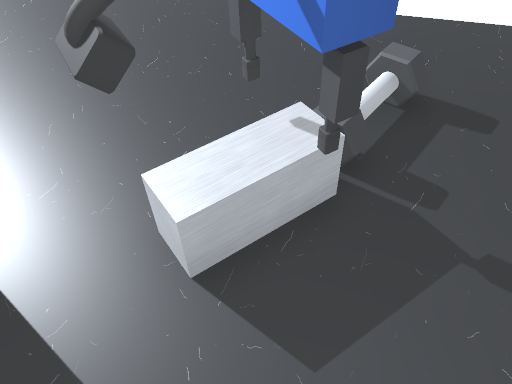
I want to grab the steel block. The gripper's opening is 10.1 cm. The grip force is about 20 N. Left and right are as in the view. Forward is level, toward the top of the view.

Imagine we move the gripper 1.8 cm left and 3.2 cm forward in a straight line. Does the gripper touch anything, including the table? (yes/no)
no
